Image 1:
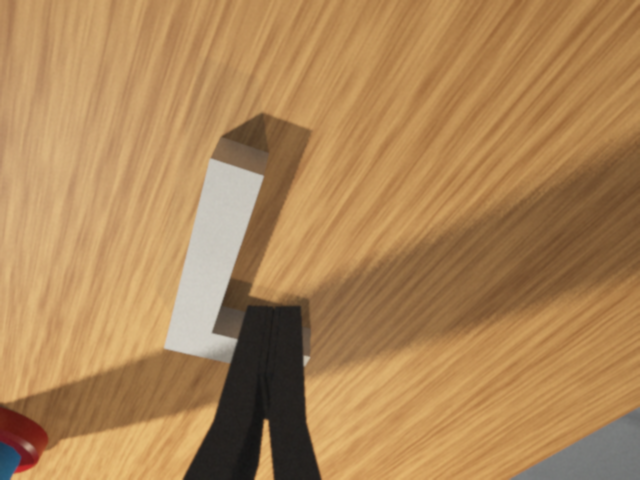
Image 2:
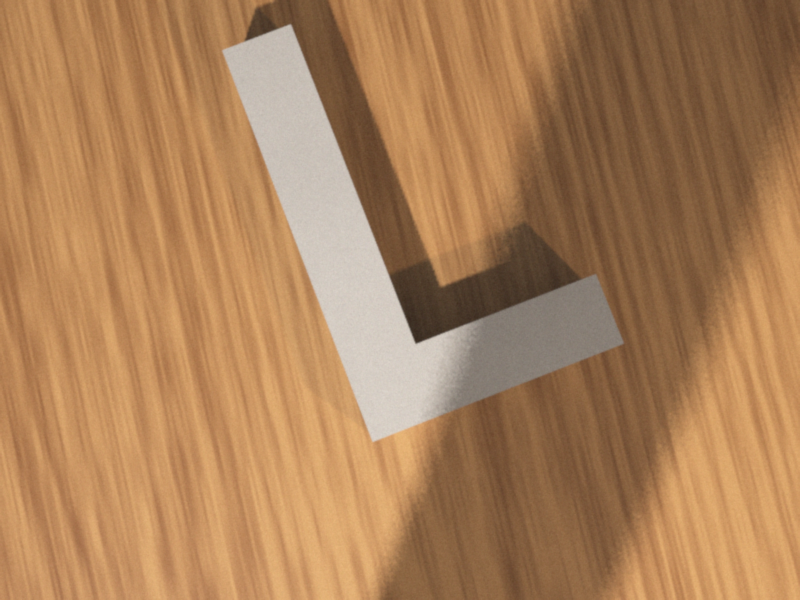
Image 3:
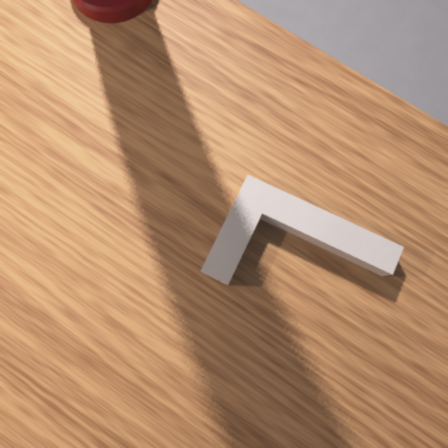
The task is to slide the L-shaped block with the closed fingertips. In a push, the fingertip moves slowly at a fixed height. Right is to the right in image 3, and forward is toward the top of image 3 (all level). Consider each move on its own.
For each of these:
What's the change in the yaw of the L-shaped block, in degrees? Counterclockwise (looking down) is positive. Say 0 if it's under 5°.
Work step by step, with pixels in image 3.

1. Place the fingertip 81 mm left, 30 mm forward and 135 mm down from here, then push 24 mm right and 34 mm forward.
Center of mass: (289, 231)
Path: (318, 264) to (343, 226)
Looking along the push, its line passes 38 mm right of the center of mass.
Pushing on the right turns it counterclockwise.
Answer: 21

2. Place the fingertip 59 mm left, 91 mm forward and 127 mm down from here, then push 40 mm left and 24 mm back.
Center of mass: (289, 231)
Path: (343, 195) to (298, 222)
Looking along the push, its line passes 3 mm right of the center of mass.
That leaves almost no lever to turn it.
Answer: 0
